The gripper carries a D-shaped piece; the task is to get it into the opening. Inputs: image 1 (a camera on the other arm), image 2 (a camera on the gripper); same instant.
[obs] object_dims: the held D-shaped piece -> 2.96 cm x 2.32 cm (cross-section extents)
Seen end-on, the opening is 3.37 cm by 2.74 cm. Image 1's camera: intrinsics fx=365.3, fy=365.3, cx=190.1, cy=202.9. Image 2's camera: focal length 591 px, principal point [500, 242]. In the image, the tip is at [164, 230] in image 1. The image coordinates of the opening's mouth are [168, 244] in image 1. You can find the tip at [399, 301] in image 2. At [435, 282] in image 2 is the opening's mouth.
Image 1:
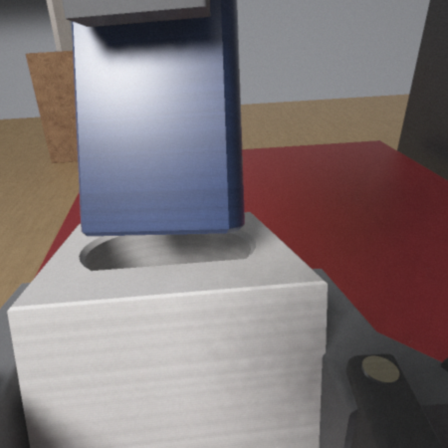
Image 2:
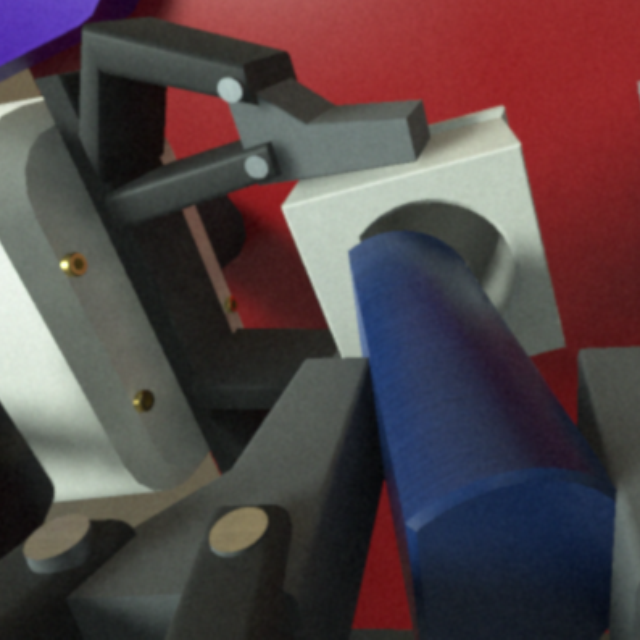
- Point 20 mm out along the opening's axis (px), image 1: [161, 147]
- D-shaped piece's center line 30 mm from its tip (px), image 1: [157, 66]
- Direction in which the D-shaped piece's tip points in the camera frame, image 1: [0.04, 1.00, 0.03]
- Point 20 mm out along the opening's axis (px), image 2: [437, 332]
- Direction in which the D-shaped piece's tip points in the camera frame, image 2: [-0.30, -0.34, 0.89]
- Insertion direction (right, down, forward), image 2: [-0.13, -0.37, 0.92]
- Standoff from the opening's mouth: 5.2 mm
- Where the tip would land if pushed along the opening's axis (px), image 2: [400, 289]
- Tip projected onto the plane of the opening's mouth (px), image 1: [166, 256]
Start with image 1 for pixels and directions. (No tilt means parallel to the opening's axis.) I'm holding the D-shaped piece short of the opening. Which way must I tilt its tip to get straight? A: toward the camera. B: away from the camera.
B
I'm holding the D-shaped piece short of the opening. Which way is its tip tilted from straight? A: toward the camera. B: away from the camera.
A
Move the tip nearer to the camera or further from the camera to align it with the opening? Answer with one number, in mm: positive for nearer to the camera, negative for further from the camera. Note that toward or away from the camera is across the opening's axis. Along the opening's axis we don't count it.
-7.1
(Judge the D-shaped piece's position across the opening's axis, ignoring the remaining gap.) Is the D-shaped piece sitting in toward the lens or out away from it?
in
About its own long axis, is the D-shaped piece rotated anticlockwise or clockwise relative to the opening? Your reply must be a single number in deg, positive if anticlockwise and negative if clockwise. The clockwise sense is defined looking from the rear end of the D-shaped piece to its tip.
-11
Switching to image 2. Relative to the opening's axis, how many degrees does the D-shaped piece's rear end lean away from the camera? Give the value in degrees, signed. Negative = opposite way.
-1
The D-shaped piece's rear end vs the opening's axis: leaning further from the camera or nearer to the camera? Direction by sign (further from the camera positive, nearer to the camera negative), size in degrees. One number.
-1
